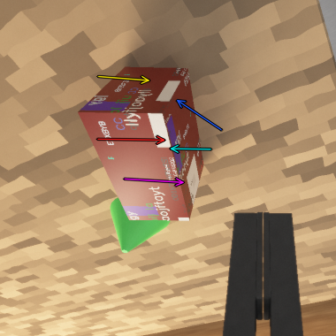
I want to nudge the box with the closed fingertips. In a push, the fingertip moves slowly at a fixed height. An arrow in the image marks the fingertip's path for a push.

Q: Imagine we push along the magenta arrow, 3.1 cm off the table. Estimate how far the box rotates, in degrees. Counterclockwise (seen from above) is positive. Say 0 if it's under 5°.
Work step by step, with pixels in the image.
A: The push goes from [124, 178] to [183, 182].
In the image, it goes mostly right.
The center of mass is at [157, 145]. Projected to the push's height, it's at [160, 139].
The push's line passes below the center of mass.
Pushing right, below the center of mass, turns it counterclockwise.
Answer: 35
